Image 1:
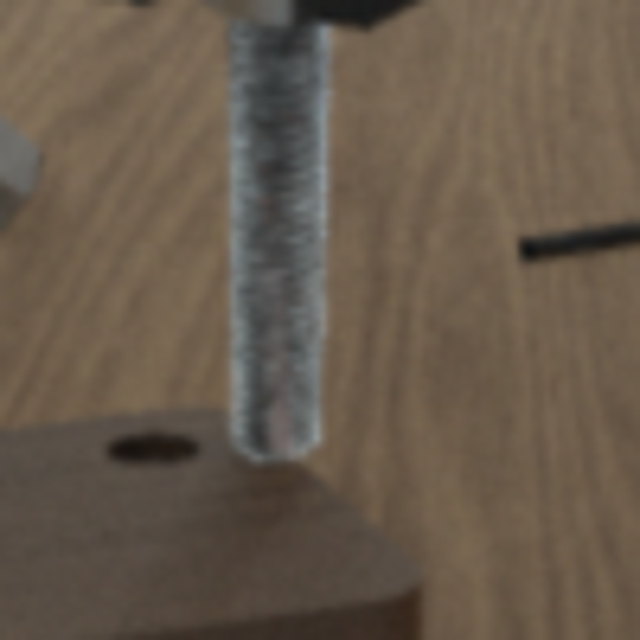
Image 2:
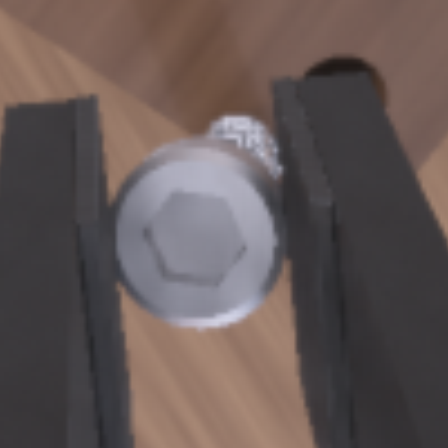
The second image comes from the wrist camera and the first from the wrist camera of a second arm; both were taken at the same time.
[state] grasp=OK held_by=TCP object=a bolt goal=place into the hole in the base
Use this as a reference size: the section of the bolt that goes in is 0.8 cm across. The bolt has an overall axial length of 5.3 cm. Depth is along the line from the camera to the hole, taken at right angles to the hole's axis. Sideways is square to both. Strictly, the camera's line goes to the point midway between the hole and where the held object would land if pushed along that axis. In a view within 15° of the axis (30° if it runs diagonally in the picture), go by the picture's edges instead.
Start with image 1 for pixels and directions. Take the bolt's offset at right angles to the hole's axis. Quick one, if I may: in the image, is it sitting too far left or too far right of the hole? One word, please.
right
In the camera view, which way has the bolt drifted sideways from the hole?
To the right
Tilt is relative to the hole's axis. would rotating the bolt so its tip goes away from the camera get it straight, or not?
no
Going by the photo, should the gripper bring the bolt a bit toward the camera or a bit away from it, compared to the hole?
A bit away from the camera, 1.4 mm.
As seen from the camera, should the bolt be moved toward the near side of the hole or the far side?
far
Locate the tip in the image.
(275, 438)
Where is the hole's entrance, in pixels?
(152, 448)
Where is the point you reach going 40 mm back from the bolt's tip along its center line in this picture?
(278, 41)
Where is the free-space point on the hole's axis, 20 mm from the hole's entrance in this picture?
(150, 232)
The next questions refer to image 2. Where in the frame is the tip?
(238, 156)
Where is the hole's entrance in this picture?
(341, 99)
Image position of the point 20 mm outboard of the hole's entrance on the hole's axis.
(385, 185)
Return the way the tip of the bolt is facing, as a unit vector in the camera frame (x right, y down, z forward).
[0.22, 0.04, 0.97]
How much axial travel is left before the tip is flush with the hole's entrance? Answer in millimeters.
1.3 mm
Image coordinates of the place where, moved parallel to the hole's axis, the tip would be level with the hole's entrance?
(236, 151)
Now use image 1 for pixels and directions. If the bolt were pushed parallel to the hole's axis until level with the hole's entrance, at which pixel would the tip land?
(275, 452)
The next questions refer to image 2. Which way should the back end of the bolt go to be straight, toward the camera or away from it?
Away from the camera, by 19.8°.
